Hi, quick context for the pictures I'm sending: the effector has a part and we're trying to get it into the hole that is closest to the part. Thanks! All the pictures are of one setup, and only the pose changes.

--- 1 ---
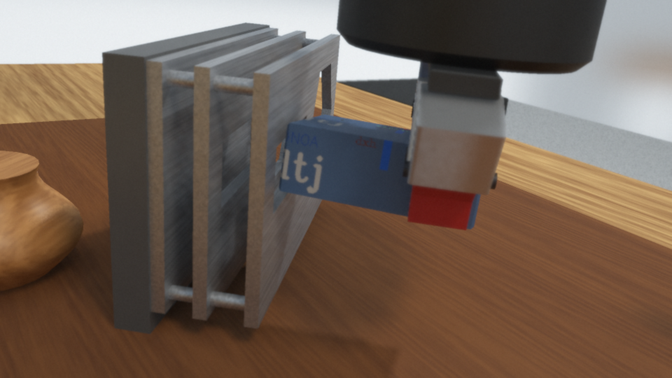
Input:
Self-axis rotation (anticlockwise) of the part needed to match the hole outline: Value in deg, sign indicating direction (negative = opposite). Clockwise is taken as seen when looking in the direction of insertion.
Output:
8

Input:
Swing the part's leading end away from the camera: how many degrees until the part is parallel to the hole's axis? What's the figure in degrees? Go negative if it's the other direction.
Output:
-4

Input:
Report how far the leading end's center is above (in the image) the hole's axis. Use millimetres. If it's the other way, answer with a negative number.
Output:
4.8

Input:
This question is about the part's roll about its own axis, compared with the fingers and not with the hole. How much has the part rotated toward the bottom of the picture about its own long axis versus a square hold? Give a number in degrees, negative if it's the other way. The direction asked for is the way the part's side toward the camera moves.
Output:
-8
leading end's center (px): [302, 148]
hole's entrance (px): [291, 160]
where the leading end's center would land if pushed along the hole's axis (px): [292, 147]

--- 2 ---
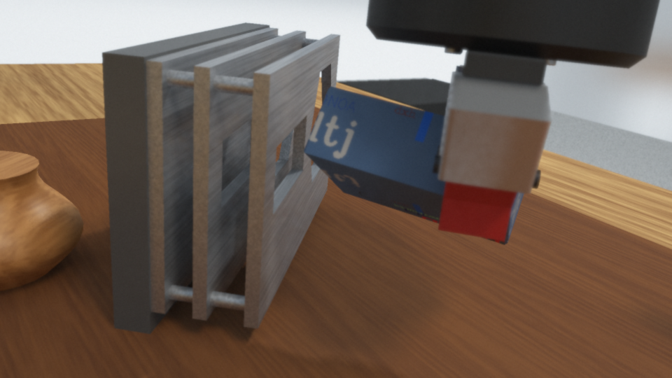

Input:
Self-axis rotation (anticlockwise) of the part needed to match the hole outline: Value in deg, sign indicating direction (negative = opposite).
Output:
31

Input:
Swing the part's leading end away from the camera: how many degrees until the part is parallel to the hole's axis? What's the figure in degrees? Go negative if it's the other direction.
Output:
-13

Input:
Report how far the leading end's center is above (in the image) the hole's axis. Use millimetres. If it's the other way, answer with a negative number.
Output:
7.7

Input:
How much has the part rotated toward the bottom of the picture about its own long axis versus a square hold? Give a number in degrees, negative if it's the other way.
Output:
-26
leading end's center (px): [335, 144]
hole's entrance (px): [291, 160]
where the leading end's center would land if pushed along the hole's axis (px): [289, 138]

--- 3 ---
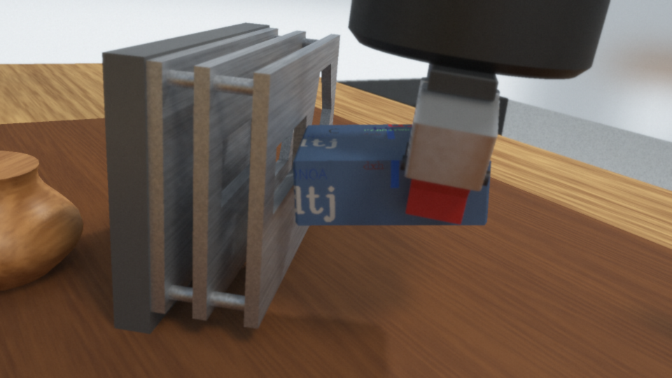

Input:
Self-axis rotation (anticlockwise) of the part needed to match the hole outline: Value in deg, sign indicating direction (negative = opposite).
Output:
0

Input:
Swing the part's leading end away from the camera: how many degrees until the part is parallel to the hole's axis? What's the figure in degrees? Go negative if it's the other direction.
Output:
4

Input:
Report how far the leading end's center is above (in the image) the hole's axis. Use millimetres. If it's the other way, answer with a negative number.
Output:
-3.4

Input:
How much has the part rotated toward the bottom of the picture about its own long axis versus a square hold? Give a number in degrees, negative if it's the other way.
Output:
1
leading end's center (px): [301, 170]
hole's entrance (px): [291, 160]
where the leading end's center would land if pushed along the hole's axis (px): [291, 169]

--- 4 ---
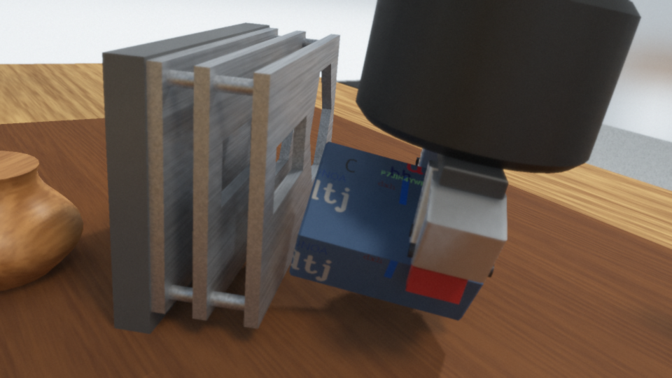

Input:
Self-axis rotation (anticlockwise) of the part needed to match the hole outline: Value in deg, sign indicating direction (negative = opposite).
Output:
-25

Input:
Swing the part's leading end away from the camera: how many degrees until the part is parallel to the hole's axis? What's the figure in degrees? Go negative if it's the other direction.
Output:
7

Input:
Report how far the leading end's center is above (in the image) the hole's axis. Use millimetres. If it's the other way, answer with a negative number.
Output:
-15.6

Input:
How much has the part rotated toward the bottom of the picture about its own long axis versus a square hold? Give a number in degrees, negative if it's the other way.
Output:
24
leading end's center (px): [308, 204]
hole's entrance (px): [291, 160]
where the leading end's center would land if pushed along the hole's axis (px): [288, 202]

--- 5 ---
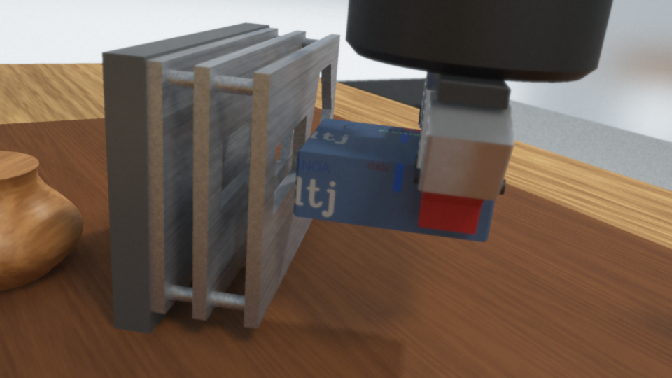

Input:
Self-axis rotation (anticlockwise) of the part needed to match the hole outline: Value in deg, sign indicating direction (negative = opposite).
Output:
0

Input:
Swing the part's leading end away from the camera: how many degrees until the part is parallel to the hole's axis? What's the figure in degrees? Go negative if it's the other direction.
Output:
0

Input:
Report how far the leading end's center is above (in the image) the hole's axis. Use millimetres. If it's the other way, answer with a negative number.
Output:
0.0

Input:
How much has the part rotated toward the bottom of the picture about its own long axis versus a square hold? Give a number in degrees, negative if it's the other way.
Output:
0
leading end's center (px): [309, 162]
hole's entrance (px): [291, 160]
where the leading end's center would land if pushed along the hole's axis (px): [291, 160]

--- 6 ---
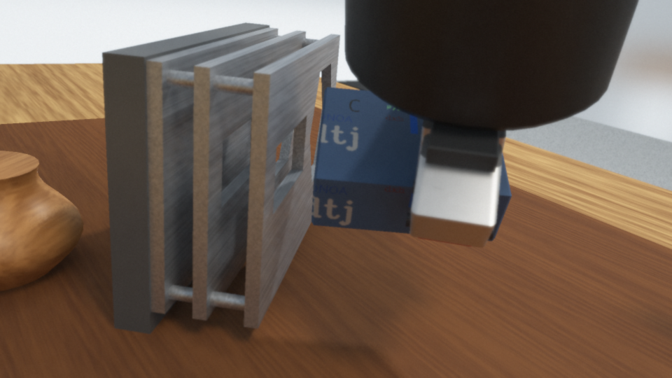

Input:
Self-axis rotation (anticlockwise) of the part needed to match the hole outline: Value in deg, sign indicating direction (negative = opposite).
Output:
-26

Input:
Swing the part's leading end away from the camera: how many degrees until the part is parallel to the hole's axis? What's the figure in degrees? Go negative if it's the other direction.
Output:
7

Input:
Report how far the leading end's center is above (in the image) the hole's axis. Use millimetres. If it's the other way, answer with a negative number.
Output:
4.0

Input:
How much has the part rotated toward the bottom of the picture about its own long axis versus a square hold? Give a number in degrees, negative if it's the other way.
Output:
3
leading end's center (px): [318, 152]
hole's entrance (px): [291, 160]
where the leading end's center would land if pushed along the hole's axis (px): [292, 149]

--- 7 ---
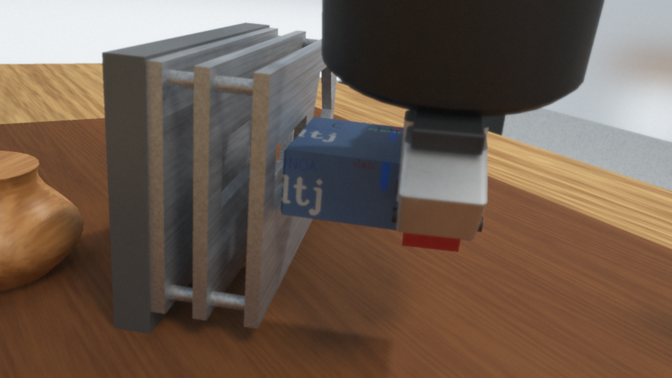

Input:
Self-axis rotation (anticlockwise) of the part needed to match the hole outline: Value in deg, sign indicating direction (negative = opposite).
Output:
0

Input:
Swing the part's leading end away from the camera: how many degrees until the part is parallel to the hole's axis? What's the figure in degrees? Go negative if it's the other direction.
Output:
0

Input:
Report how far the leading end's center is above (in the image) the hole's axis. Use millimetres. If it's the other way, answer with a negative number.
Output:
0.0

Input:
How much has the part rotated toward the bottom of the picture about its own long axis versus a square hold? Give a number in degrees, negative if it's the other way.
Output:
-13
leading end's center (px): [297, 161]
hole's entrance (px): [291, 160]
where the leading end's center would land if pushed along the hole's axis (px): [291, 160]

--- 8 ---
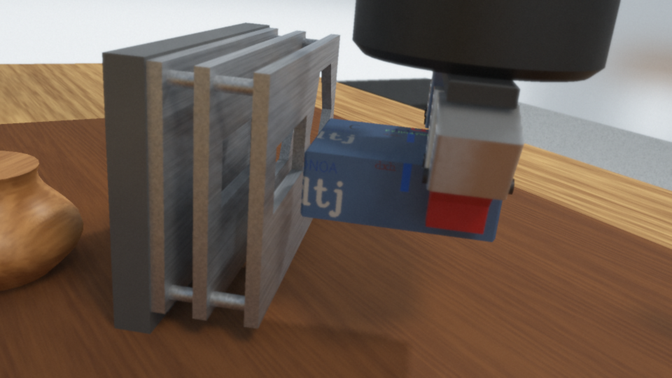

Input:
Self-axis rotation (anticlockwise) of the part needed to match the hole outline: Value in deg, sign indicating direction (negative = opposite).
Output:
0

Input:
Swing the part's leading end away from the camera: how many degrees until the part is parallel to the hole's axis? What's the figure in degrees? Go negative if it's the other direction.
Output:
0

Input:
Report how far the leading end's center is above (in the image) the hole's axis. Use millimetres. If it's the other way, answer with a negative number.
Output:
0.3

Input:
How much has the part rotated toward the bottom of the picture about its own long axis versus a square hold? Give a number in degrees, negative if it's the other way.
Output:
0
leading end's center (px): [315, 162]
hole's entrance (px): [291, 160]
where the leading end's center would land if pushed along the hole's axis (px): [291, 159]
